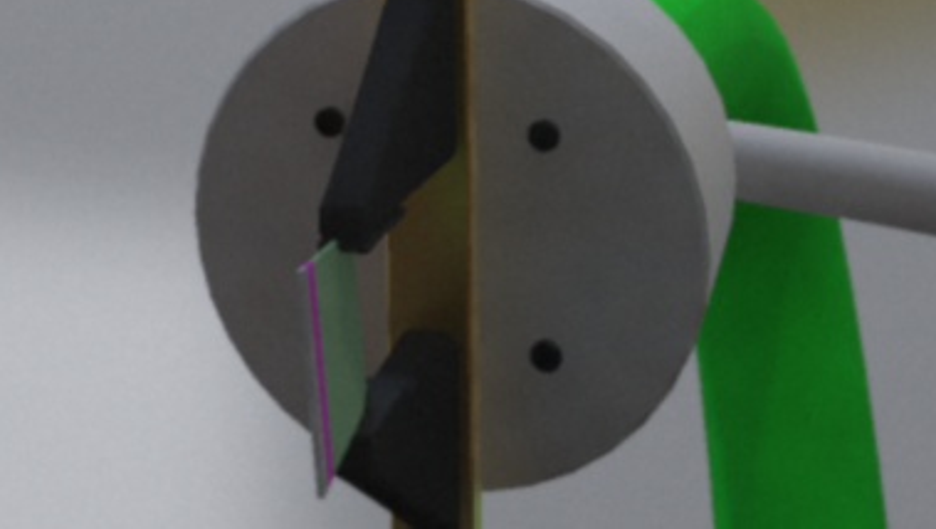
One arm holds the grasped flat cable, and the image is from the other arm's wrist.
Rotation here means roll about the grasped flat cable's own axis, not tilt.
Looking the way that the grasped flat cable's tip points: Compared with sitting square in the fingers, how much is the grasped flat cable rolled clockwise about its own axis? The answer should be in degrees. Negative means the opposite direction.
6
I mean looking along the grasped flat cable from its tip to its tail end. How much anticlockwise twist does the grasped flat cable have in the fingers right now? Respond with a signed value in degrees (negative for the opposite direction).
6
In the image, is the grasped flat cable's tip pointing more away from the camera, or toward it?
Toward
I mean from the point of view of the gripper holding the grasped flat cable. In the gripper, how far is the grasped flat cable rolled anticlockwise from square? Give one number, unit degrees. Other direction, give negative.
-6
